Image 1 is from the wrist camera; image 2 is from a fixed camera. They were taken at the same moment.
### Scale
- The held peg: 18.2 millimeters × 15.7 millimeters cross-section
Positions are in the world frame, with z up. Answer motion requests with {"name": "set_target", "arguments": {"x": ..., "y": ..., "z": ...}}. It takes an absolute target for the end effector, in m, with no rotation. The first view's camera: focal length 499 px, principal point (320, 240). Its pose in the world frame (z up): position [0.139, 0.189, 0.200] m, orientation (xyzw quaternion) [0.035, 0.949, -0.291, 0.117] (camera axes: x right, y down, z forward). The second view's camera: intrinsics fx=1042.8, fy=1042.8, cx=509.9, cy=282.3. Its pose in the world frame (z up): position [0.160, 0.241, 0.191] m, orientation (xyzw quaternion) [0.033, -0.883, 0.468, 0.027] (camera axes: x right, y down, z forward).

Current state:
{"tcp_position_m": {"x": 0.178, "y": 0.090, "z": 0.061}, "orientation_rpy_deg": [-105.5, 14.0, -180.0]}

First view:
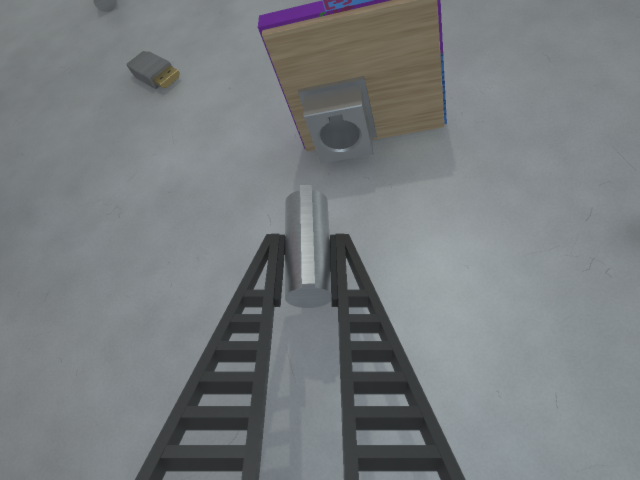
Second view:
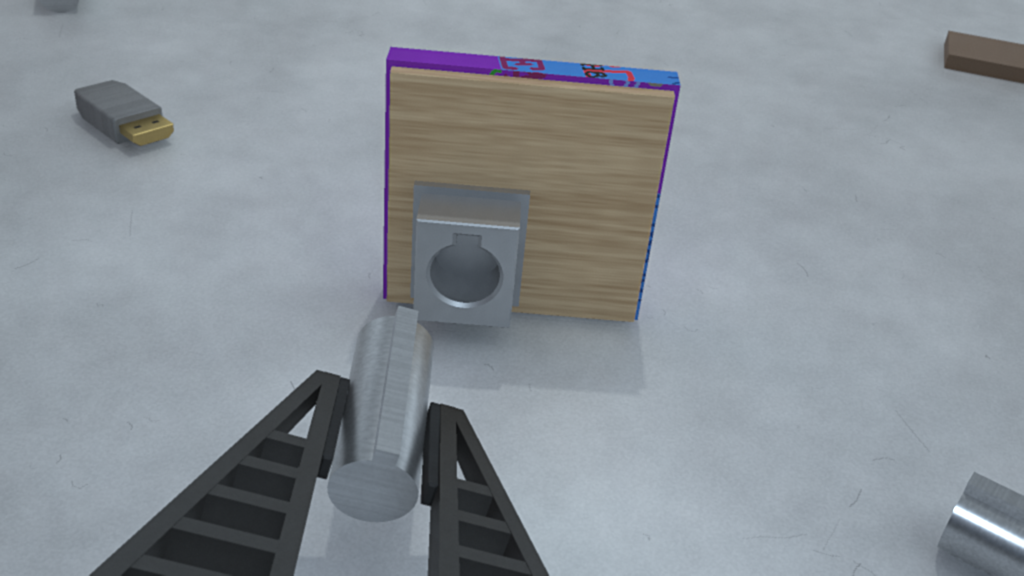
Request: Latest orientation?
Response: [-105.5, 14.0, -180.0]

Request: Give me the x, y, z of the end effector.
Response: {"x": 0.178, "y": 0.090, "z": 0.061}

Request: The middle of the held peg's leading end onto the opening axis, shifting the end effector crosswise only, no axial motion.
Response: {"name": "set_target", "arguments": {"x": 0.166, "y": 0.090, "z": 0.053}}

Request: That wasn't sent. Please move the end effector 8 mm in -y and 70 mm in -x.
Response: {"name": "set_target", "arguments": {"x": 0.108, "y": 0.082, "z": 0.061}}
